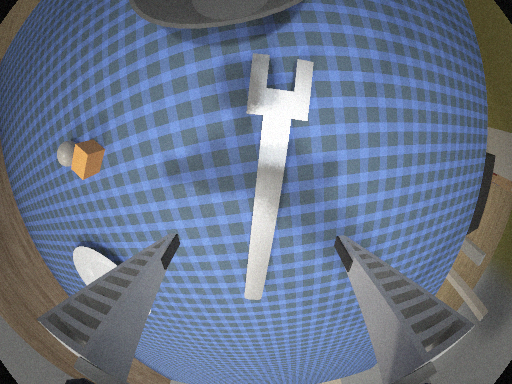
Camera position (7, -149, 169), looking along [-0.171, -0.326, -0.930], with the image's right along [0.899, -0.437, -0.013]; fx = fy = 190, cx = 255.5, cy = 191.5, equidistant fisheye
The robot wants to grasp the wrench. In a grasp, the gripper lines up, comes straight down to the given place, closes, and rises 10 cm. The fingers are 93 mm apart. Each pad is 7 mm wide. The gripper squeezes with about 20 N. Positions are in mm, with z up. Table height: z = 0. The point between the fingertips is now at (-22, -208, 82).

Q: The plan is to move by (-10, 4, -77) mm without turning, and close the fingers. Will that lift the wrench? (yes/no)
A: yes
